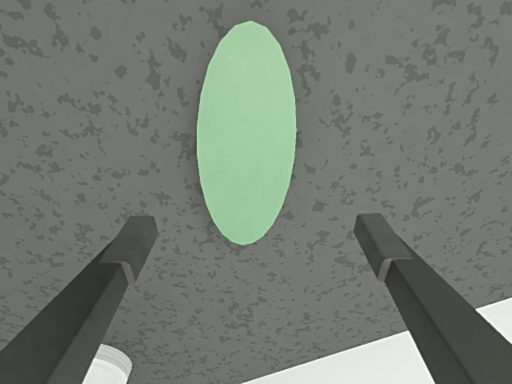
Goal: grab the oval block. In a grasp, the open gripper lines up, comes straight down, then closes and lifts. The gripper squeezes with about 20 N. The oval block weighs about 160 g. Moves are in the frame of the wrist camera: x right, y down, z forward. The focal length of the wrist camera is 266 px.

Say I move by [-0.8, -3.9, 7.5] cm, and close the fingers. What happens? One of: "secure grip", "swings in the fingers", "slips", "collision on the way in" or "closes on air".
closes on air
